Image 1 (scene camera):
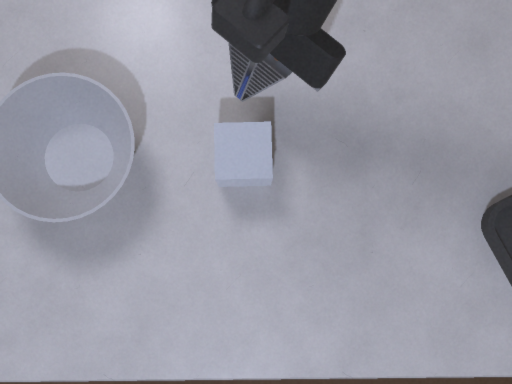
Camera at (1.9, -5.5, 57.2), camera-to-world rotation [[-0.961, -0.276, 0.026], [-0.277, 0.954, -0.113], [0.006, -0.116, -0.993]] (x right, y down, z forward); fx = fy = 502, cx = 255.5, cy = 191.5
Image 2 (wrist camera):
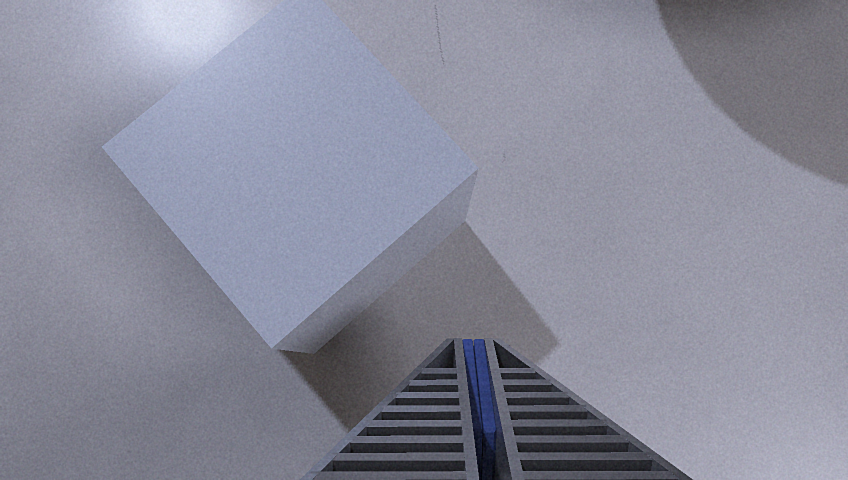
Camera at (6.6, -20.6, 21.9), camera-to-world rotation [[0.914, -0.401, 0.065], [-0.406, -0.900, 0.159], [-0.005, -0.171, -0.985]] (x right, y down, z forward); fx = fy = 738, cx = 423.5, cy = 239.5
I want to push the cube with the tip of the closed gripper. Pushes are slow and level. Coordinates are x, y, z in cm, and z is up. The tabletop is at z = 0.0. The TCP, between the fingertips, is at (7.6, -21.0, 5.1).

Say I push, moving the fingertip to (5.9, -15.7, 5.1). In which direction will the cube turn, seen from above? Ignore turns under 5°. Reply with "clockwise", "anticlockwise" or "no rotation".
no rotation
